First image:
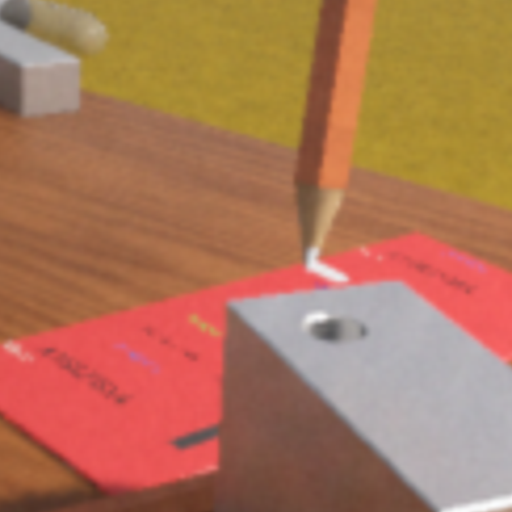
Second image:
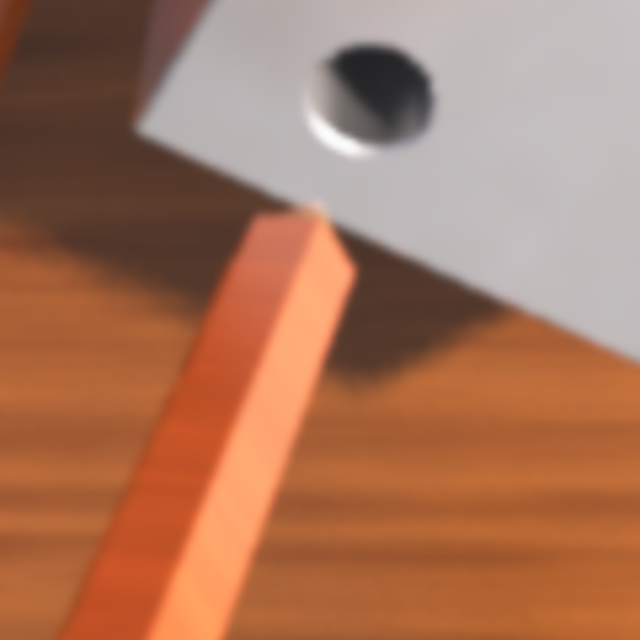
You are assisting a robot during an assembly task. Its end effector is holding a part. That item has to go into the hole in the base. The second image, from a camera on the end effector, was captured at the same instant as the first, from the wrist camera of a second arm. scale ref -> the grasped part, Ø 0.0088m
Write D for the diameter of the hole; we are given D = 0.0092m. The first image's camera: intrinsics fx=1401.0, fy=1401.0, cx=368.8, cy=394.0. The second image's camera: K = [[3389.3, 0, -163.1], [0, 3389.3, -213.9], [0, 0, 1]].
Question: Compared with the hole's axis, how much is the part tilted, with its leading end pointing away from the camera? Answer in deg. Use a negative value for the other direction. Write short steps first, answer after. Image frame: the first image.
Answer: If it were straight, the part would be seen about 68° from end-on
It's seen about 83° from end-on
Its back end leans 83 - 68 = 15° further from the camera, so its leading end points nearer to the camera
Answer: -15
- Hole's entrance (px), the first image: [335, 328]
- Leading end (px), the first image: [306, 269]
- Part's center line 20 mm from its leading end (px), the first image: [328, 132]
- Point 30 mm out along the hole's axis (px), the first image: [352, 135]
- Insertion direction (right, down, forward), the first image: [-0.09, 0.89, 0.46]
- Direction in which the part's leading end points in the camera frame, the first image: [-0.16, 0.97, 0.20]
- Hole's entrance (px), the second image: [371, 99]
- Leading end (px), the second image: [315, 207]
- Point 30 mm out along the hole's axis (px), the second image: [355, 347]
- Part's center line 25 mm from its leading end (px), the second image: [262, 336]
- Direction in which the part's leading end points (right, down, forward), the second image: [0.27, -0.23, 0.93]
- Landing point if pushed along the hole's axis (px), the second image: [322, 134]
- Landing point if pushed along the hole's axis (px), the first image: [302, 327]
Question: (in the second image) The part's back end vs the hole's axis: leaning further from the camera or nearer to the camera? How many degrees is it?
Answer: 15° nearer
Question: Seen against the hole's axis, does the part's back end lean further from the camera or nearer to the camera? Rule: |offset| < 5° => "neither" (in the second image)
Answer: Nearer
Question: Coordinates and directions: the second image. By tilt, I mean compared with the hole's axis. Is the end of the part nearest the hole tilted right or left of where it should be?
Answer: right
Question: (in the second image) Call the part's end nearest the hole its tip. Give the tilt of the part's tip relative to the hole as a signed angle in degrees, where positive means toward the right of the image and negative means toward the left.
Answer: +6°
